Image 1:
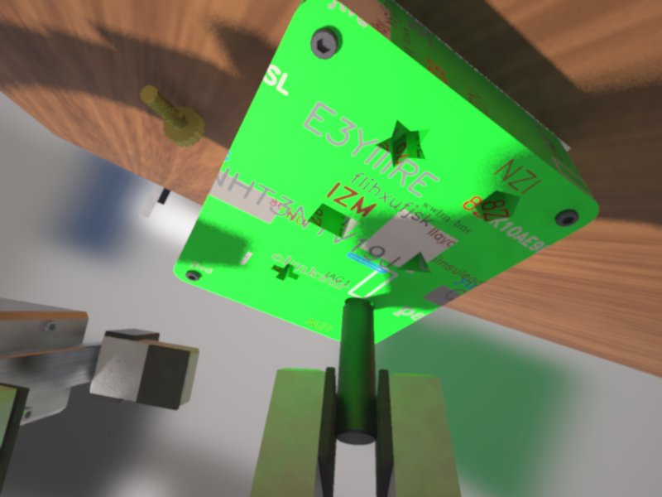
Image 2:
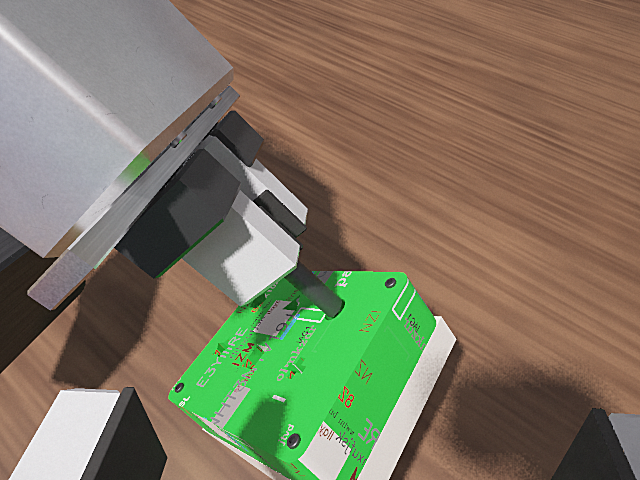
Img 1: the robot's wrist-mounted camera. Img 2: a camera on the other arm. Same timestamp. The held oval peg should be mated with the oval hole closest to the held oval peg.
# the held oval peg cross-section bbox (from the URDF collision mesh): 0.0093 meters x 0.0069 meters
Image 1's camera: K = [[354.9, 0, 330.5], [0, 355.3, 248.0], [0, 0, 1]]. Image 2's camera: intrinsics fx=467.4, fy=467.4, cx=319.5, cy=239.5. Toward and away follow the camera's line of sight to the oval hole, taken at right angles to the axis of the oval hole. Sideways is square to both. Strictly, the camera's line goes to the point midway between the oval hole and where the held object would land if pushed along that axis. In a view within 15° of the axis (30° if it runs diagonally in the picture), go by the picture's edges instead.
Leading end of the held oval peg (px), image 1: (358, 307)
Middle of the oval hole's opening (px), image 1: (359, 304)
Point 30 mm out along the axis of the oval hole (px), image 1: (354, 411)
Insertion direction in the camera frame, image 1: [0.10, -0.75, 0.66]
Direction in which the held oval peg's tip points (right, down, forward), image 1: [0.07, -0.62, 0.78]
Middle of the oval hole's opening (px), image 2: (335, 309)
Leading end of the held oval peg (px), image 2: (335, 308)
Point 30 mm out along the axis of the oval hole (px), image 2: (285, 248)
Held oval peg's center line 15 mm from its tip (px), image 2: (305, 281)
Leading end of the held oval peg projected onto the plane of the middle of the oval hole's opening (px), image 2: (336, 309)
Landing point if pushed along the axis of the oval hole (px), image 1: (358, 305)

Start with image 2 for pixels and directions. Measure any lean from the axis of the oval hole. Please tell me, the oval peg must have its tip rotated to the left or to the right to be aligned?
To the left.

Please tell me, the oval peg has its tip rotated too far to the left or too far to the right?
Too far to the right.

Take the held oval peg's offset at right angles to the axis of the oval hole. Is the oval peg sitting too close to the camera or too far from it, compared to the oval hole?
Too close

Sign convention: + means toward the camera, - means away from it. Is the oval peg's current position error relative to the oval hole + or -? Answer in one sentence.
The error is +.

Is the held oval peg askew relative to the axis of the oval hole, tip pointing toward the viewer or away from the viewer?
Toward

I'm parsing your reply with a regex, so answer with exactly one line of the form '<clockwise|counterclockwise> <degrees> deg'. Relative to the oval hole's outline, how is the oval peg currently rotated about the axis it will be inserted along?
counterclockwise 34.9 deg

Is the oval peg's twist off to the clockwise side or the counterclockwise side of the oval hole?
counterclockwise

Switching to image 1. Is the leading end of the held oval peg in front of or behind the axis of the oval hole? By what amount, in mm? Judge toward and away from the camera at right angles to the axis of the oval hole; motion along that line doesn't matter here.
1 mm behind
